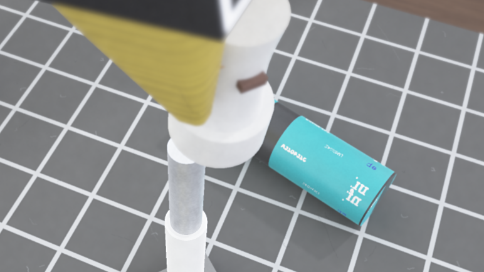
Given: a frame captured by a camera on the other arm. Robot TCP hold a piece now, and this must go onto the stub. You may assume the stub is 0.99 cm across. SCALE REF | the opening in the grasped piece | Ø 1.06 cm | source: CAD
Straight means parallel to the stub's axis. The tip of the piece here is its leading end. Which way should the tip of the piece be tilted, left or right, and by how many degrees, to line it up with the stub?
Right, 4 degrees
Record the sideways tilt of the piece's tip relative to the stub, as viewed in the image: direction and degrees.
Left, 4°
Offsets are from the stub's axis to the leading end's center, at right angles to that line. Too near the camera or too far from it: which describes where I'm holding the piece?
Too near the camera.
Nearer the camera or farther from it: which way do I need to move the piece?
Farther from it.
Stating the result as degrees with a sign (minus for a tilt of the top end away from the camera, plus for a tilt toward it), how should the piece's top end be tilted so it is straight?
-4°
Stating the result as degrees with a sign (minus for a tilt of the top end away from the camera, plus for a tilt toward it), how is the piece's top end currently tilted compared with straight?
+4°
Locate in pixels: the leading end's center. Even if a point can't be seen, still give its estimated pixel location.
[216, 125]
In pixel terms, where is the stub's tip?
[186, 147]
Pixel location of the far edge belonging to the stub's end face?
[187, 131]
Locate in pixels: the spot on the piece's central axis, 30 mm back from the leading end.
[236, 32]
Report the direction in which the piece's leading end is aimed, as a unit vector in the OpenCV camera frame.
[-0.06, 0.48, 0.87]
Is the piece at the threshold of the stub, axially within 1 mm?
No
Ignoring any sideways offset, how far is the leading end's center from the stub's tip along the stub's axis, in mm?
23.8 mm
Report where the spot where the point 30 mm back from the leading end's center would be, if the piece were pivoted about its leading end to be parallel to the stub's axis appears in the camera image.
[224, 22]
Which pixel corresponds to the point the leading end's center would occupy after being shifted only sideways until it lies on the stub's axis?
[187, 86]
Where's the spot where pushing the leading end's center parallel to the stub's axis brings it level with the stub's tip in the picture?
[212, 183]
